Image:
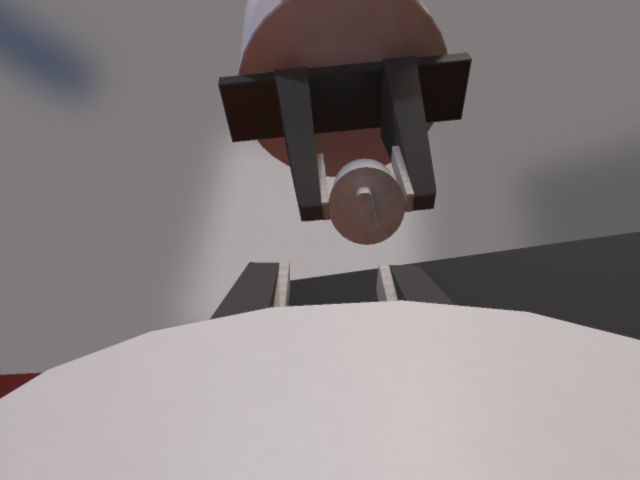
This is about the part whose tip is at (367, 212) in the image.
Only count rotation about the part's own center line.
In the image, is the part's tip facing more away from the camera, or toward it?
Toward

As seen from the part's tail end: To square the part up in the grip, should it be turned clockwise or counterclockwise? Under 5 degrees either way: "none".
Counterclockwise

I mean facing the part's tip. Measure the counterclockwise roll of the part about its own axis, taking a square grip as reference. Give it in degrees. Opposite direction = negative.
+7
